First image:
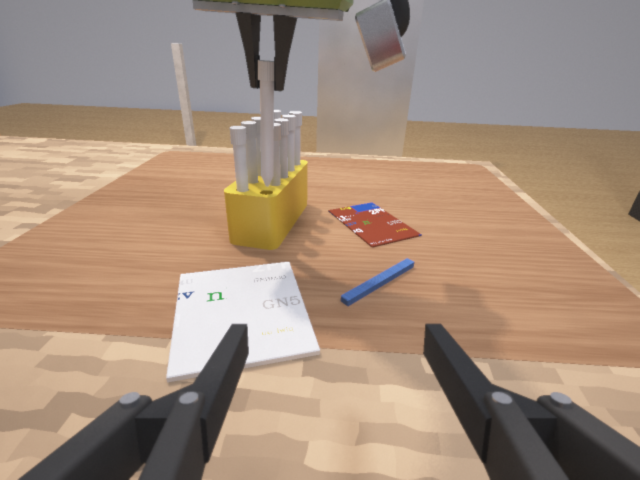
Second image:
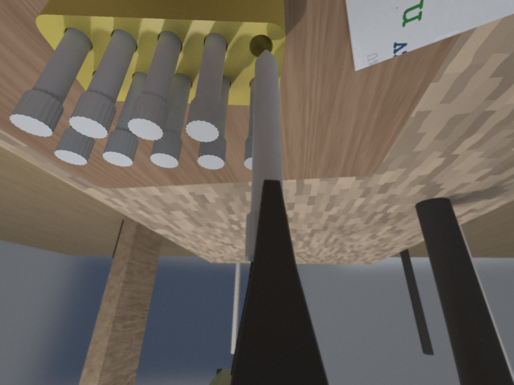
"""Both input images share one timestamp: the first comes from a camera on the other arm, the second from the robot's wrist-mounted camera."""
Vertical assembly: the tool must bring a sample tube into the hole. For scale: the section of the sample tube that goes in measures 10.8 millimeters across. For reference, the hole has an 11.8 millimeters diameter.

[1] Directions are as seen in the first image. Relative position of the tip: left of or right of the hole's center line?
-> right
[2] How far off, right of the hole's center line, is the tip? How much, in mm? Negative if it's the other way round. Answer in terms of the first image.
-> +0.9
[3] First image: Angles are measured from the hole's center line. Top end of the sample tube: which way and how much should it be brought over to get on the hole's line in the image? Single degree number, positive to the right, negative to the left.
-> -2°
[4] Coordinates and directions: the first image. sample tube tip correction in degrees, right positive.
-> 2
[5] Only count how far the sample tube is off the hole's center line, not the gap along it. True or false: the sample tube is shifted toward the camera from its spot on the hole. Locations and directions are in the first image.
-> True
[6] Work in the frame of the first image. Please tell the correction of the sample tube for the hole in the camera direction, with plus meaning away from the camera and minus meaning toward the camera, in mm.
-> +3.1 mm
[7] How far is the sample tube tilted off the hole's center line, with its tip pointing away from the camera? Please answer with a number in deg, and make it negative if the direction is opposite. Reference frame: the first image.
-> +1
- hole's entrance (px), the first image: (266, 192)
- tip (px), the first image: (267, 186)
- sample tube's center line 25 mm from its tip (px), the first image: (267, 158)
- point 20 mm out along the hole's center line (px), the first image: (265, 170)
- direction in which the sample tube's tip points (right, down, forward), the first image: [-0.07, 0.86, 0.50]
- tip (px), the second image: (266, 52)
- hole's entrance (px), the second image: (261, 47)
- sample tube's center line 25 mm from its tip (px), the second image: (266, 86)
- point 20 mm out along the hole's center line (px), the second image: (260, 74)
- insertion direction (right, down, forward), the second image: [0.03, -0.91, 0.42]
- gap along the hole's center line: 6.9 mm
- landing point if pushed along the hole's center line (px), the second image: (266, 43)
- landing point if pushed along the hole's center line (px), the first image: (267, 193)
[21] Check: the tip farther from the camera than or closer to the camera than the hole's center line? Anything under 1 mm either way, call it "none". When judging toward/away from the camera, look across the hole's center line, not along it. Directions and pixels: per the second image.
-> closer
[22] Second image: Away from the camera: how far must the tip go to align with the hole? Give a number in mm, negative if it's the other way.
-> +1.9
